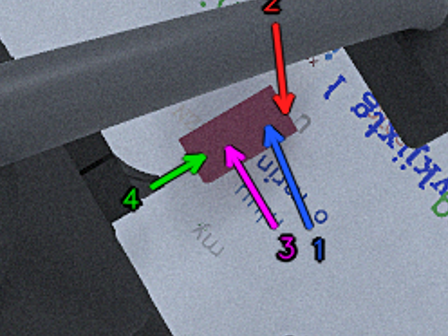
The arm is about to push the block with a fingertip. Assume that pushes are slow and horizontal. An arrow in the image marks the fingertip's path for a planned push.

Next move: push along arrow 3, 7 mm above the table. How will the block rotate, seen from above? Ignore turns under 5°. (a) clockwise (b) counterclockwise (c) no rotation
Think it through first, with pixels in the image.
The push goes from (274, 226) to (228, 148).
In the image, it goes mostly up.
The center of mass is at (240, 135).
The push's line passes left of the center of mass.
Pushing up, left of the center of mass, turns it clockwise.
Answer: a
